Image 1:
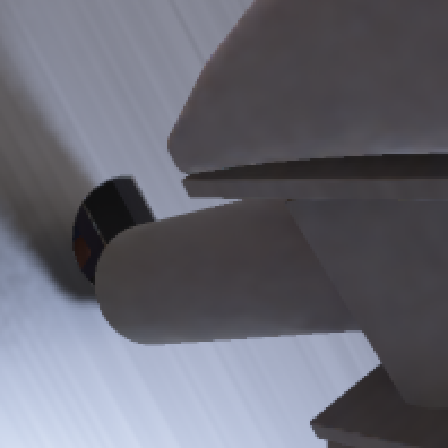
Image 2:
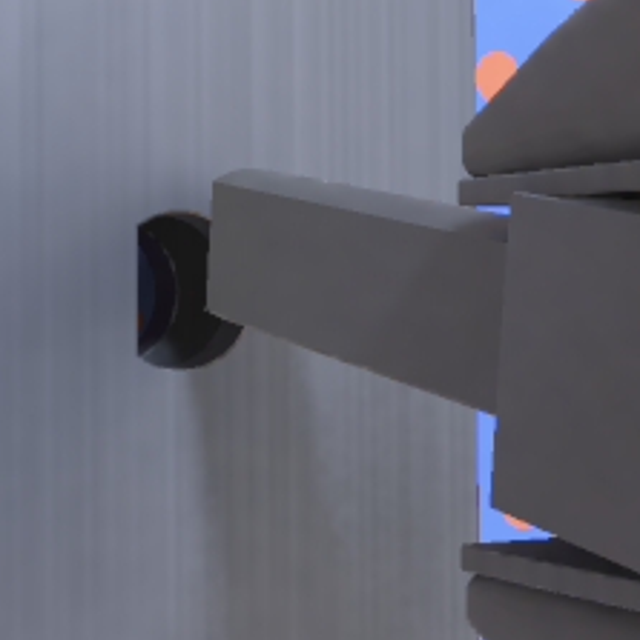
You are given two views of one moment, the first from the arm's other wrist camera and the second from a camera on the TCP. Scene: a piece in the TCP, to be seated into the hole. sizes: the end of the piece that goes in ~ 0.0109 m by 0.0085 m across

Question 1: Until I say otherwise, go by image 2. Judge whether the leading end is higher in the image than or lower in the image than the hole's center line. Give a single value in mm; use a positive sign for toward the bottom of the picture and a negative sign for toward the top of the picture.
-3
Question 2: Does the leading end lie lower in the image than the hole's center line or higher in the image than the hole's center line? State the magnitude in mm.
Higher, 3 mm
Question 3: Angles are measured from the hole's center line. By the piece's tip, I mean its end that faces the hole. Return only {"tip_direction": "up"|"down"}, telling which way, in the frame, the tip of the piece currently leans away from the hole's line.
{"tip_direction": "up"}
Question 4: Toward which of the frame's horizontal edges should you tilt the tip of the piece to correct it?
Toward the bottom edge
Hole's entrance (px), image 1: (128, 237)
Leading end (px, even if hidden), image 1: (147, 285)
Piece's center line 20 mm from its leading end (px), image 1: (249, 268)
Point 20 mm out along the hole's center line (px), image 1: (240, 244)
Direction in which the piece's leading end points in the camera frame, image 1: [-0.39, 0.15, 0.91]
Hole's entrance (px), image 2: (181, 291)
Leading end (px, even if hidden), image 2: (245, 244)
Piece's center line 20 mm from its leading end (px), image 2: (384, 282)
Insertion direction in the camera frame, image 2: [-0.46, 0.03, 0.89]
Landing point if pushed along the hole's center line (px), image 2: (216, 246)
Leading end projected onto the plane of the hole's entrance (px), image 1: (121, 282)
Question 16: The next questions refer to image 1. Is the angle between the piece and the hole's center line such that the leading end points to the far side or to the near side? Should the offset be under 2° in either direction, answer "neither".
Far side
